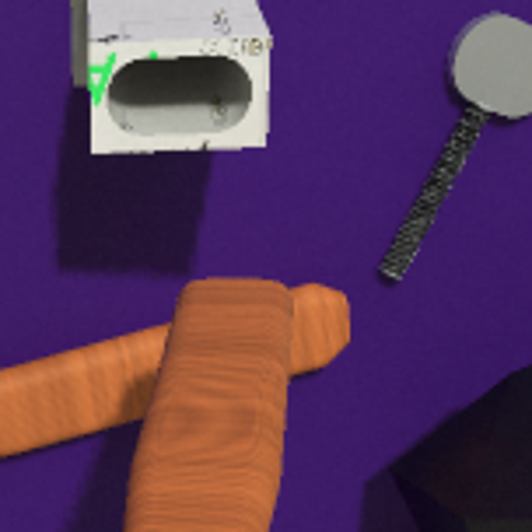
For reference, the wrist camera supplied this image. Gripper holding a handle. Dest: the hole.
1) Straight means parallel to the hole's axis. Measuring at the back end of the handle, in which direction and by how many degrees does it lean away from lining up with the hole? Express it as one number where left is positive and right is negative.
+7.0°
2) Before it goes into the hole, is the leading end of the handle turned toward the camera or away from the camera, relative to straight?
away
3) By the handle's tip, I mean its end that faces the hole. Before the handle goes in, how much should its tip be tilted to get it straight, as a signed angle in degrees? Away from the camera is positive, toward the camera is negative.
-5.3°
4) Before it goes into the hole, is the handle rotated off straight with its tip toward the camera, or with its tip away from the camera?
It's rotated with its tip away from the camera.
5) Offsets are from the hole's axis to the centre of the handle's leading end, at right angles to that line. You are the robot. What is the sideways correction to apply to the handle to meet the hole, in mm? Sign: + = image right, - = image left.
-1.6 mm
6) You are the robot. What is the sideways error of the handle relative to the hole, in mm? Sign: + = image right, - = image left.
+1.6 mm
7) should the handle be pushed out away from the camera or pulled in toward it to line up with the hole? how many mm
pulled in toward the camera, 22.6 mm
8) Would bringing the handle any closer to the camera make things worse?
No
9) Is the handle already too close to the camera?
No
